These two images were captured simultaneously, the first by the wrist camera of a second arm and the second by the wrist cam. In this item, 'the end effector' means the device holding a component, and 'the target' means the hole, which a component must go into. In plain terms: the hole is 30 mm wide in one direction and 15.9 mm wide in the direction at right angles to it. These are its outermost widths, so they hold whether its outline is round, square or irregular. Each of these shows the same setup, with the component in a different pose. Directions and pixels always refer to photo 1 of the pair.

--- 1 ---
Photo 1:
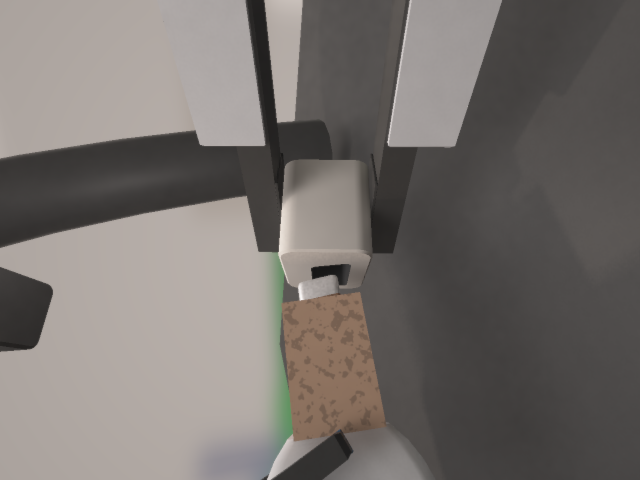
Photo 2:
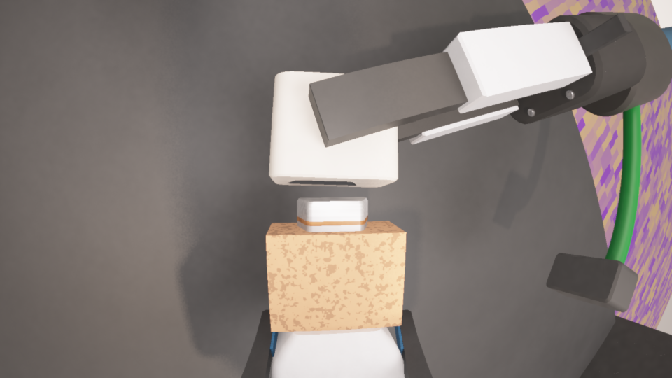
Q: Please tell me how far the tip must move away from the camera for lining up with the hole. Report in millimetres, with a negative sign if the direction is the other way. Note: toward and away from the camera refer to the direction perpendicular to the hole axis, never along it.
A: 4.2

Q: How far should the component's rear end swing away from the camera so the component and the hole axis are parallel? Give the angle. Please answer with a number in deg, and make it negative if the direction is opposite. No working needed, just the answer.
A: 2

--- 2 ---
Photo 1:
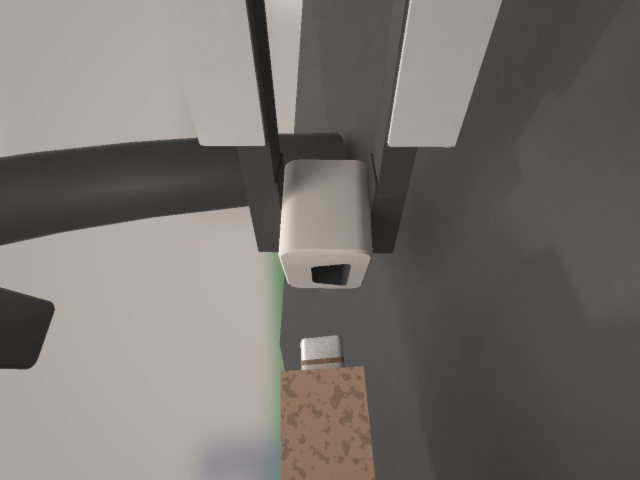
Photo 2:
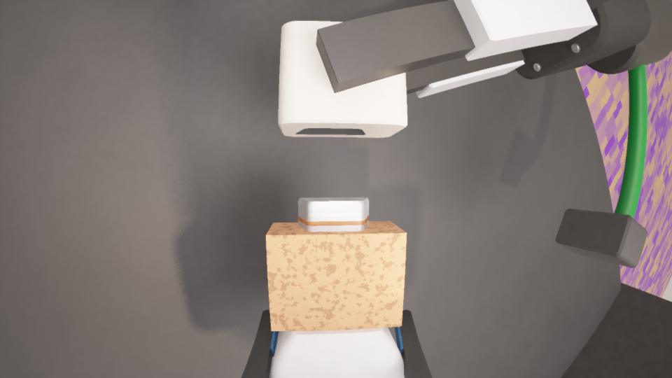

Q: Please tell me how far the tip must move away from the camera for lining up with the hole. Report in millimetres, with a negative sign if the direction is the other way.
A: 0.8

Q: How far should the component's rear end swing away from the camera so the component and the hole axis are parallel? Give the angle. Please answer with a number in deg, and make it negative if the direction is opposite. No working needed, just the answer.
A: 0

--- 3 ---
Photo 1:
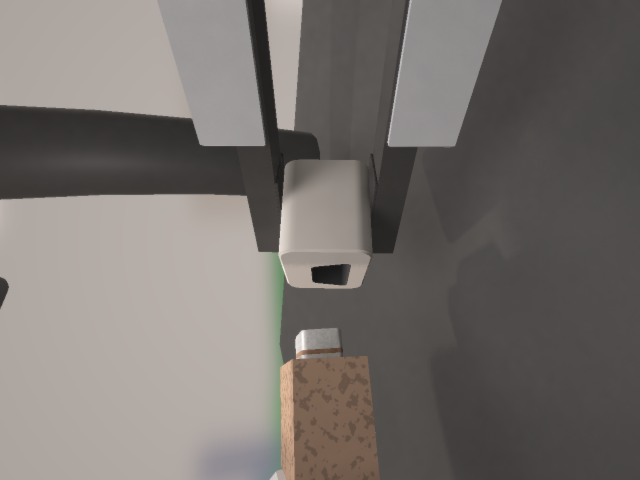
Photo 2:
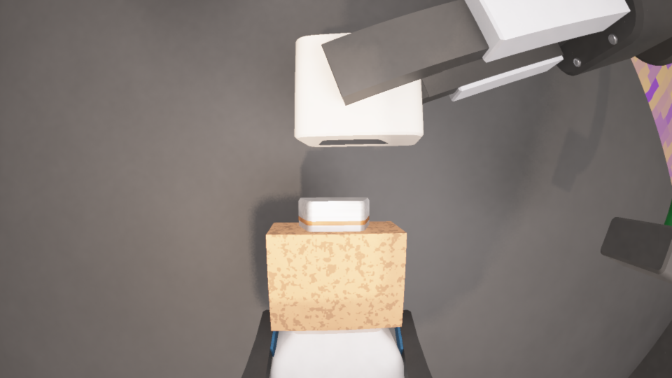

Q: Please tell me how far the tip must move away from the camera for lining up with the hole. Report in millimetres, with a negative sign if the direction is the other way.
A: -6.6

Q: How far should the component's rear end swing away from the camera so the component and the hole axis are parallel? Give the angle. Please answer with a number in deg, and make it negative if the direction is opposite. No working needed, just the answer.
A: -1
